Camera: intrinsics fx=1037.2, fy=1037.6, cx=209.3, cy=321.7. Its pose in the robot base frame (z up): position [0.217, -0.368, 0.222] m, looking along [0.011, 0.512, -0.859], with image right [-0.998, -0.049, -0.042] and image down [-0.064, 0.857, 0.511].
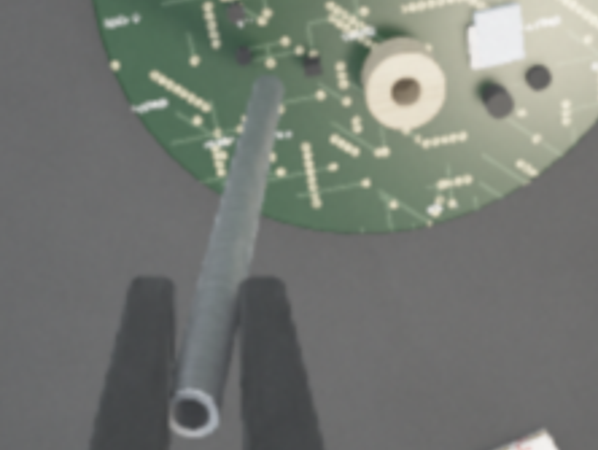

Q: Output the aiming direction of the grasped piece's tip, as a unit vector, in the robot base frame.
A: [-0.08, 0.00, -1.00]
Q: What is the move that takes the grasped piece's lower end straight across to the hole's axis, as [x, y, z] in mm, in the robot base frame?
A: [-28.2, -0.4, 0.0]
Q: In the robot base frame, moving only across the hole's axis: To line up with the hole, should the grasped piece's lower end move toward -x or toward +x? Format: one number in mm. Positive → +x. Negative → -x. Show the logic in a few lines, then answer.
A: Move to the right ≈ 27.1 mm, along [-0.96, -0.30, 0.00]
Move further from the camera ≈ 7.9 mm, along [-0.30, 0.96, 0.00]
x: 27.1 × -0.96 + 7.9 × -0.3 = -28.4 mm
=> -28.4
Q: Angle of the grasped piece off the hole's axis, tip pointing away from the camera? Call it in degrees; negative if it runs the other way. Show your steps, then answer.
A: Tip at (268, 89)
50 mm back along its center line: (245, 186)
If it were straight, that would be at (270, 188)
The difference has a component of 7.4 px nearer to the camera
At about 5.76 px/mm, that's 7.4 / 5.76 = 1.3 mm
Its rear end leans asin(1.3 / 50) = 1° that way, so its tip points further from the camera
=> 1
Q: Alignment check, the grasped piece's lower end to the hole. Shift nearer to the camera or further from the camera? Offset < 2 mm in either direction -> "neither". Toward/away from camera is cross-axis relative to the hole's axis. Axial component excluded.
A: further
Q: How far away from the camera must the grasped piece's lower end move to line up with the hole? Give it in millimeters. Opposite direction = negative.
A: 7.9
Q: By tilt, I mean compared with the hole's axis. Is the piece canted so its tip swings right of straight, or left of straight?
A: Right
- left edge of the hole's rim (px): (390, 95)
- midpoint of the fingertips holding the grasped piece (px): (207, 301)
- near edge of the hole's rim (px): (403, 76)
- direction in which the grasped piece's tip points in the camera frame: [0.12, -0.50, 0.86]
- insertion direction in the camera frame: [0.04, -0.51, 0.86]
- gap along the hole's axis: 3.0 mm
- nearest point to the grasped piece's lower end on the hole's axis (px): (407, 96)
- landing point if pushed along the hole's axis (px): (268, 85)
